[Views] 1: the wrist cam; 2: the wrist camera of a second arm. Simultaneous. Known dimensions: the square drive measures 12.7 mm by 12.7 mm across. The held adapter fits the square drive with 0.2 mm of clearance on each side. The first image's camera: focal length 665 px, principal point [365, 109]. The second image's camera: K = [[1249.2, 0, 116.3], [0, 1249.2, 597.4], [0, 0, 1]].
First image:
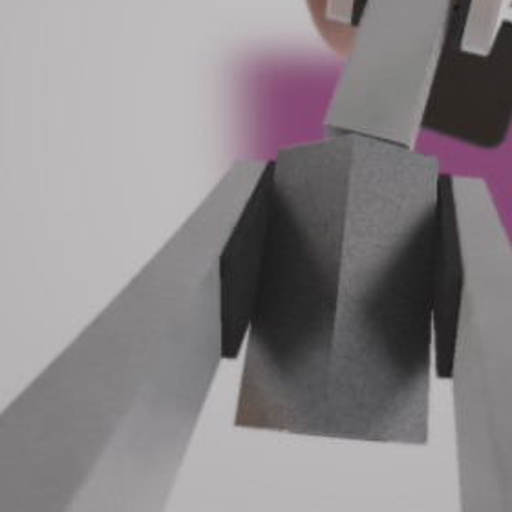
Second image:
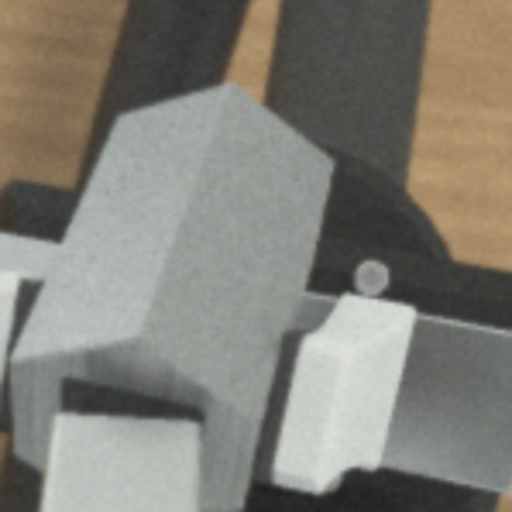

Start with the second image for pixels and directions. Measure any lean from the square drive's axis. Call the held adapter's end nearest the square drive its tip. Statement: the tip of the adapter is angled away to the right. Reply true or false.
false
